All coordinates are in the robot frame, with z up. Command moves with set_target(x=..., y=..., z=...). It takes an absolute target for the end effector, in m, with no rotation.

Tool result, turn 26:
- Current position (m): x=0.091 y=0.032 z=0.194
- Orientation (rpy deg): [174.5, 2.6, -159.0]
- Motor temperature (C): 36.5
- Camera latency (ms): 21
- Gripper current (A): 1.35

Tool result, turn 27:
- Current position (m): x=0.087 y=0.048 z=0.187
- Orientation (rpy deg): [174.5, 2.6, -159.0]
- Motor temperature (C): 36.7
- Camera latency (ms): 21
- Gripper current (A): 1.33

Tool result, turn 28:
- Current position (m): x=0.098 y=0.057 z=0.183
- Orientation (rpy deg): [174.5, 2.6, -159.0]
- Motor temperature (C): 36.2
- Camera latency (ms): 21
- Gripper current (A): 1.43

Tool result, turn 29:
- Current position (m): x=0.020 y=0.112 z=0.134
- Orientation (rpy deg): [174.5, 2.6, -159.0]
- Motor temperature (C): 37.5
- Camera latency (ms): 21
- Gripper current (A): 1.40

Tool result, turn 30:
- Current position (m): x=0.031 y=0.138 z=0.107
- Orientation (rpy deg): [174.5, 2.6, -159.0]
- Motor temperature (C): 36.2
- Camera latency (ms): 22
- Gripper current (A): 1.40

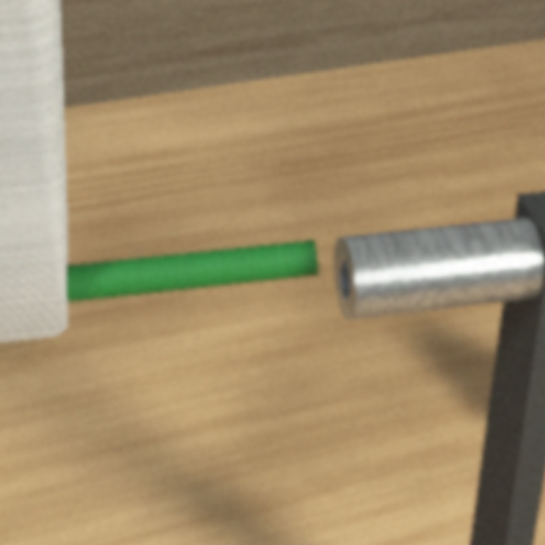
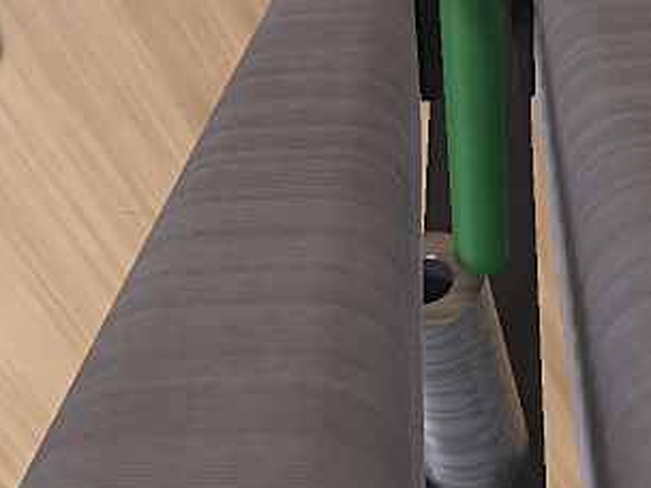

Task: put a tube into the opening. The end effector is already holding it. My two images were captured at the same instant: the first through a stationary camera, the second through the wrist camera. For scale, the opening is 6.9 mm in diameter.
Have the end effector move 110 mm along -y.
set_target(x=0.031, y=0.028, z=0.107)
